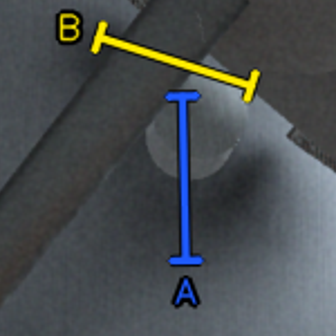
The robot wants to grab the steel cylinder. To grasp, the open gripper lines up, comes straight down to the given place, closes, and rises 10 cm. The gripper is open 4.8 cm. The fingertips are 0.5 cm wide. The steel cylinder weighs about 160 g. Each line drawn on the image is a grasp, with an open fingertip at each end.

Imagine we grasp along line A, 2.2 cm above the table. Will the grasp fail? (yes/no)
yes
